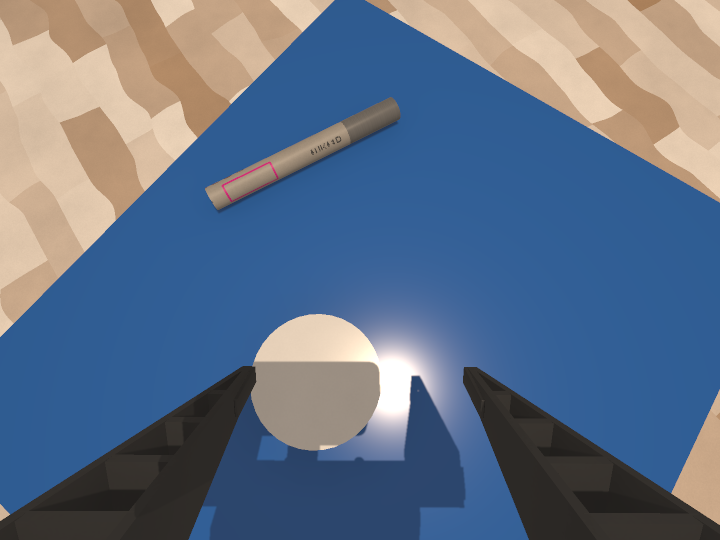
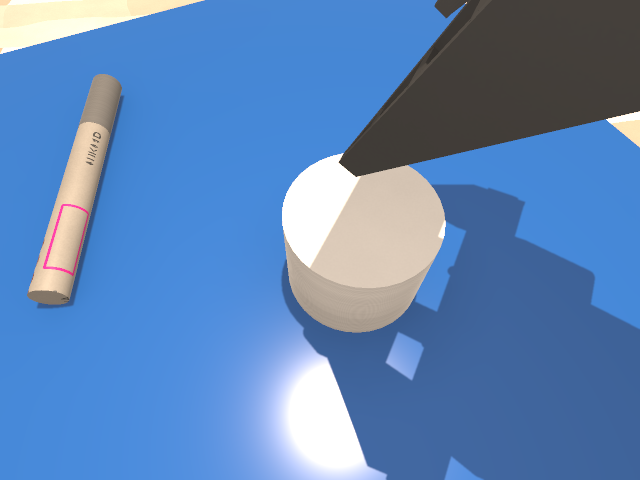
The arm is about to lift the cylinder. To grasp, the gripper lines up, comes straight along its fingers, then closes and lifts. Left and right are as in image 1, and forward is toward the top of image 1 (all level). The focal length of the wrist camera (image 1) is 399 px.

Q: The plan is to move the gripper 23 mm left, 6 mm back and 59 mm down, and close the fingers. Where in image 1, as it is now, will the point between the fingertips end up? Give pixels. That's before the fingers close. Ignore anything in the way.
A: (313, 390)

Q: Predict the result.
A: It's held firmly, and lifts cleanly.
